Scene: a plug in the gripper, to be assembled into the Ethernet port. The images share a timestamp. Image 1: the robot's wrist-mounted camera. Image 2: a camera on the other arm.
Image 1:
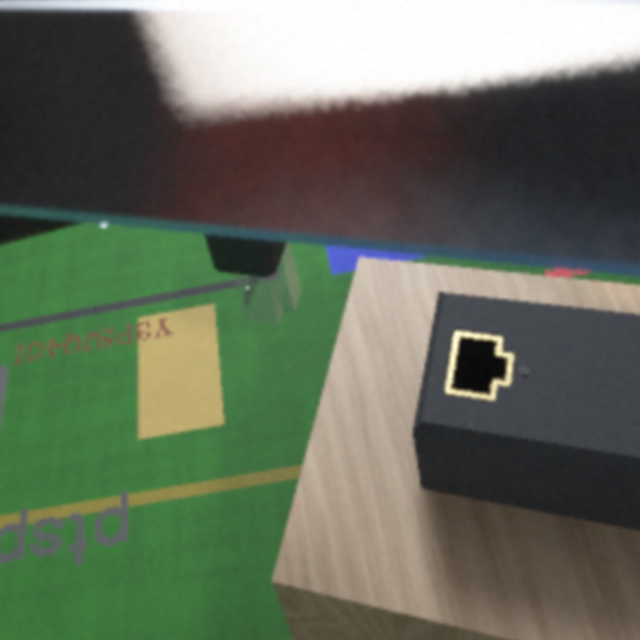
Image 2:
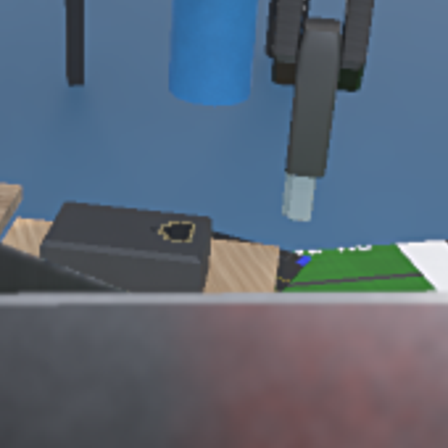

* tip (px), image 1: (270, 298)
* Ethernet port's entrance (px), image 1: (474, 364)
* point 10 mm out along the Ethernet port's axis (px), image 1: (471, 329)
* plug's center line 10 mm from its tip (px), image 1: (260, 261)
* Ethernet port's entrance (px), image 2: (179, 231)
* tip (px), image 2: (300, 212)
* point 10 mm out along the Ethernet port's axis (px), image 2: (181, 202)
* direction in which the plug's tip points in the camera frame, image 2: [-0.06, 0.81, 0.58]
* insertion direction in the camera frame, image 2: [-0.06, 0.82, 0.58]
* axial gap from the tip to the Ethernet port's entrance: 11.0 mm
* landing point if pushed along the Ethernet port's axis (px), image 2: (295, 245)
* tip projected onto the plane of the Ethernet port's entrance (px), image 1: (280, 334)
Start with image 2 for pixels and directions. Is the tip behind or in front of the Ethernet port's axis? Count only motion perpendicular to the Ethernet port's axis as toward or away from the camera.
in front
